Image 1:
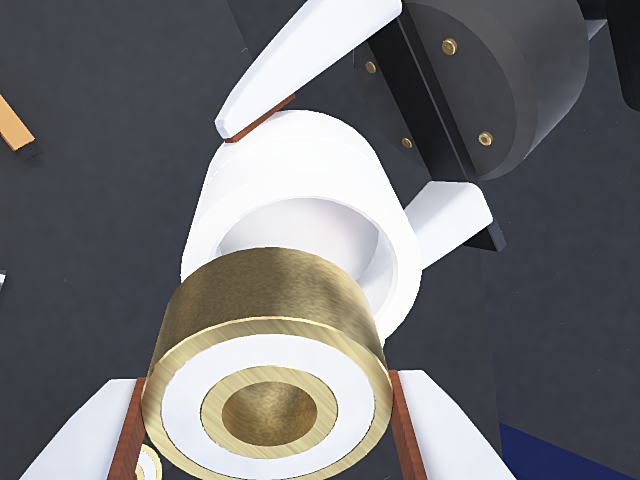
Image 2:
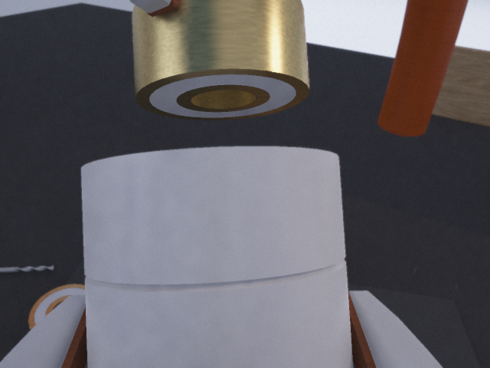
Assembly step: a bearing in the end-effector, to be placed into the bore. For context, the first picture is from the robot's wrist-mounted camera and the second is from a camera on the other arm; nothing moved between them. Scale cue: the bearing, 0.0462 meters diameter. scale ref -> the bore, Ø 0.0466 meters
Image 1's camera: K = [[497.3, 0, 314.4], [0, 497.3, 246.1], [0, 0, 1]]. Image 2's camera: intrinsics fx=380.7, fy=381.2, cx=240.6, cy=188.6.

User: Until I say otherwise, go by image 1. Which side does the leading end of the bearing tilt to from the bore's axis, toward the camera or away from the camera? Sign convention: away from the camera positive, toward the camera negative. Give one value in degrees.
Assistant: 0

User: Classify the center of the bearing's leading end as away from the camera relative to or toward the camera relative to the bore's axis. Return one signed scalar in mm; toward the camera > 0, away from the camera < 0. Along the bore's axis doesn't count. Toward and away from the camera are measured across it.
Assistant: -1

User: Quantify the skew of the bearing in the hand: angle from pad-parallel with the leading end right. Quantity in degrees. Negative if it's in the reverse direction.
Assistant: 0
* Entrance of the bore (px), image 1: [303, 282]
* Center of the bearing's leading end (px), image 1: [270, 336]
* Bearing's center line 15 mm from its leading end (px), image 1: [270, 387]
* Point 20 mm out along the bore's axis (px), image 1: [307, 335]
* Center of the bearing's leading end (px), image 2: [223, 100]
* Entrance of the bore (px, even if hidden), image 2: [213, 167]
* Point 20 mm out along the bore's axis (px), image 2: [209, 88]
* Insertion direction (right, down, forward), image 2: [0.05, 1.00, -0.05]
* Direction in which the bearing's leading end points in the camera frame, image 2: [0.06, 1.00, -0.05]
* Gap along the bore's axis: 19 mm
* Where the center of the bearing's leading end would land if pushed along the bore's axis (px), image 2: [227, 169]
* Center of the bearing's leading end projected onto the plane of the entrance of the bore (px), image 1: [270, 285]
